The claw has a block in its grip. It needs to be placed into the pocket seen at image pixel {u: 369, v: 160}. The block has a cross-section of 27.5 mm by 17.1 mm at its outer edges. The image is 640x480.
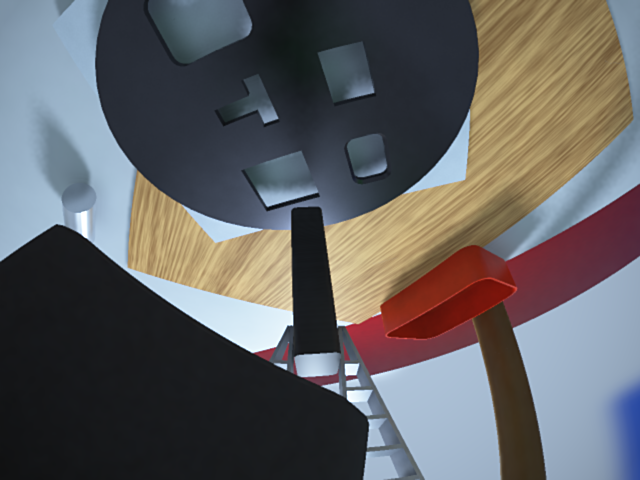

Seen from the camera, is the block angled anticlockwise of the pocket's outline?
No
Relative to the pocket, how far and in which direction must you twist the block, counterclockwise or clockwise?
Twist it 18° counterclockwise.
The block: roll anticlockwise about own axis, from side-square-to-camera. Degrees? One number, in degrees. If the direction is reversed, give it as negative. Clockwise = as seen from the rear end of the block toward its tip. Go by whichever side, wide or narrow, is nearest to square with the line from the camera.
-2
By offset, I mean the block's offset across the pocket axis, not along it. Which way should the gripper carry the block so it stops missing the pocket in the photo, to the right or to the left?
It should carry it to the right.
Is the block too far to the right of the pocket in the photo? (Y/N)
N
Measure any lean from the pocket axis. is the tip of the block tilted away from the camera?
yes
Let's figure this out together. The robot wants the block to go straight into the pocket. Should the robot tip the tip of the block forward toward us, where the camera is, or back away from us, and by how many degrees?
Forward toward us, 6 degrees.
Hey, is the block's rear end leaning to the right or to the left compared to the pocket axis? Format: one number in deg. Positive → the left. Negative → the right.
-2
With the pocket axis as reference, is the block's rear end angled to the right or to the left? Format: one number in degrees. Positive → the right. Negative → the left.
2
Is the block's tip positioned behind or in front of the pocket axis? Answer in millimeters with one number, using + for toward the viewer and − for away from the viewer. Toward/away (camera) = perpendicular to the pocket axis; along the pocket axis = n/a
-16.1
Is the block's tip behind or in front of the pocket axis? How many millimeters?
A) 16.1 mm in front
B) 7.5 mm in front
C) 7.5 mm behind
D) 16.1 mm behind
D
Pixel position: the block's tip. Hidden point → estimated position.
[306, 225]
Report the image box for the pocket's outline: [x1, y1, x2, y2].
[345, 133, 389, 183]
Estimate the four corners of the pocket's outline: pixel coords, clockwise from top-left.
[345, 142], [382, 133], [389, 175], [356, 183]
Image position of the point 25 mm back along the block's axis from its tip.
[309, 258]
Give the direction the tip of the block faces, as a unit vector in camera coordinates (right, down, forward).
[-0.08, -0.71, 0.70]
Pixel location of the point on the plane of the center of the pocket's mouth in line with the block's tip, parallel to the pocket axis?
[304, 191]
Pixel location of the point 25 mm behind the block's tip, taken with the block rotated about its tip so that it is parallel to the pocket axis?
[309, 261]
